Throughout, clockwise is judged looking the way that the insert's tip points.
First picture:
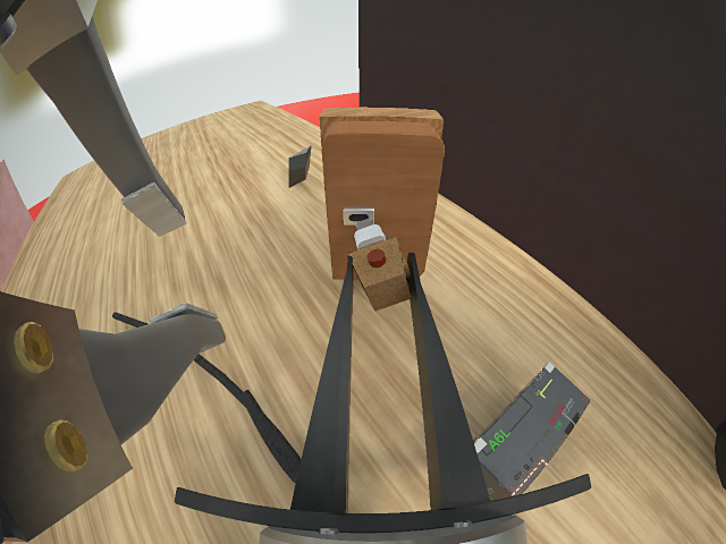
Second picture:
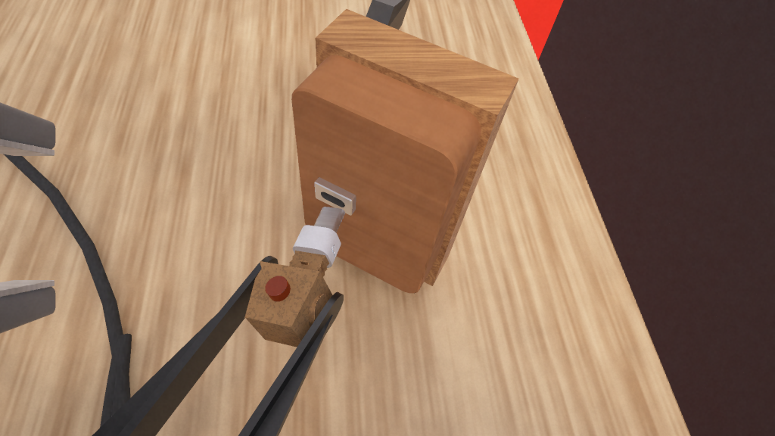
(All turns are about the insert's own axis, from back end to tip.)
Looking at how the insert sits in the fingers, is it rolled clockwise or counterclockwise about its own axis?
Counterclockwise
